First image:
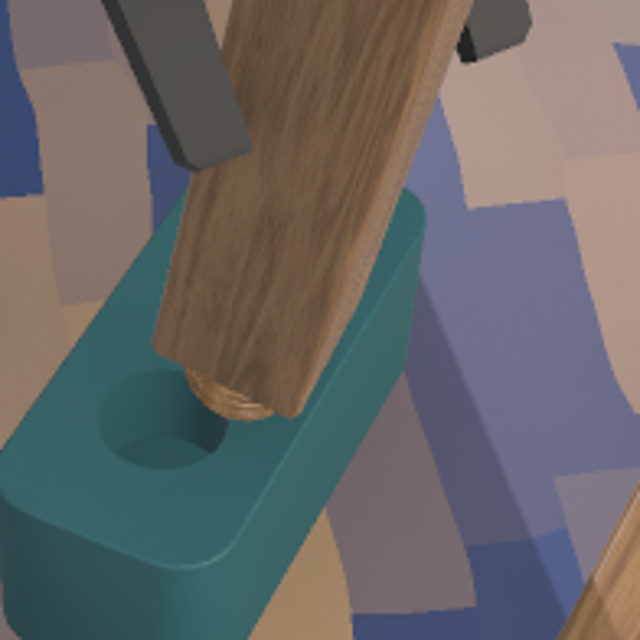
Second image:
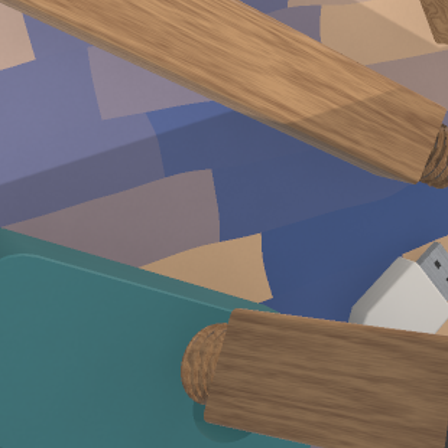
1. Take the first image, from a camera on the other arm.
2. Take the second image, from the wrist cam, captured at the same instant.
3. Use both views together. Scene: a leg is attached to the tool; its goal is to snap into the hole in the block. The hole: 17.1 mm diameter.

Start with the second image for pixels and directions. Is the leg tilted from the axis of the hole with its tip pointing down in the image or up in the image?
Down
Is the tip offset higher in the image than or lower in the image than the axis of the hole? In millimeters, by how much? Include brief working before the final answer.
Tip at (212, 363), hole at (234, 400)
Gap along the axis ≈ 3.8 mm
Pushed straight in, it lands at (205, 358)
Its miss has a component of 49.1 px up in the image
Scale that way ≈ 4.85 px/mm
Offset = 49.1 / 4.85 = 10.1 mm
Final answer: 10.1 mm higher
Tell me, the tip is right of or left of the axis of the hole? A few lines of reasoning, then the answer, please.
Tip at (212, 363), hole at (234, 400)
Gap along the axis ≈ 3.8 mm
Pushed straight in, it lands at (205, 358)
Its miss has a component of 28.4 px left
Scale that way ≈ 4.99 px/mm
Offset = 28.4 / 4.99 = 5.7 mm
Final answer: Left
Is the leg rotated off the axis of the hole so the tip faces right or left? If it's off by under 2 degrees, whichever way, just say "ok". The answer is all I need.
Left
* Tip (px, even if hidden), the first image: (242, 367)
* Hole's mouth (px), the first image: (162, 418)
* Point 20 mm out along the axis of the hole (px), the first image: (165, 309)
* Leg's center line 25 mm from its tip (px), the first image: (270, 275)
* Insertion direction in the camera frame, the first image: [0.01, 0.61, 0.79]
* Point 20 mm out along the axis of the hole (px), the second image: (277, 434)
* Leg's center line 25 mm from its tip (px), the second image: (303, 379)
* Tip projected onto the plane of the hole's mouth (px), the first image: (241, 387)
